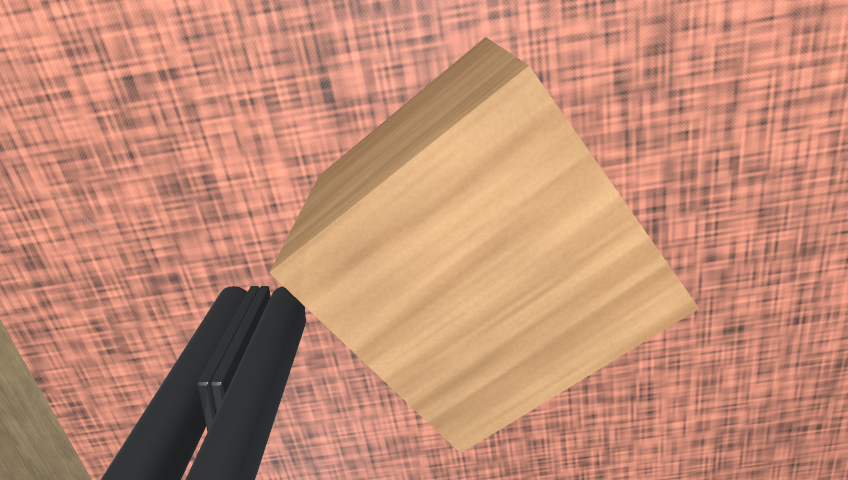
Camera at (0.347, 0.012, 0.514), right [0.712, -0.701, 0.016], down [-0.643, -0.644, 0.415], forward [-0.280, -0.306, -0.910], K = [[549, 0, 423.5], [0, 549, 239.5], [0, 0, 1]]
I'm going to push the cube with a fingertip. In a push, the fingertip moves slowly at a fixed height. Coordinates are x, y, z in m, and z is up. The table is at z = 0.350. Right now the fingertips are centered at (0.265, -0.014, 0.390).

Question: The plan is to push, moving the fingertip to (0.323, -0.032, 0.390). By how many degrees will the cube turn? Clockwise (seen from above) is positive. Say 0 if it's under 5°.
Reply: 25

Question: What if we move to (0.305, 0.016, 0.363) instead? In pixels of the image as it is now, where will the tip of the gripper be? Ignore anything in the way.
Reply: (295, 97)

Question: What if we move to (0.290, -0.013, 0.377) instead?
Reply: (331, 225)

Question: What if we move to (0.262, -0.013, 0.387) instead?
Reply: (255, 305)

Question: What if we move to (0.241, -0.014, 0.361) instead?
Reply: (238, 307)

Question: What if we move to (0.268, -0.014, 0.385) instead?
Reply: (273, 294)

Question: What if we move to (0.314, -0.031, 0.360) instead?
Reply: (437, 189)
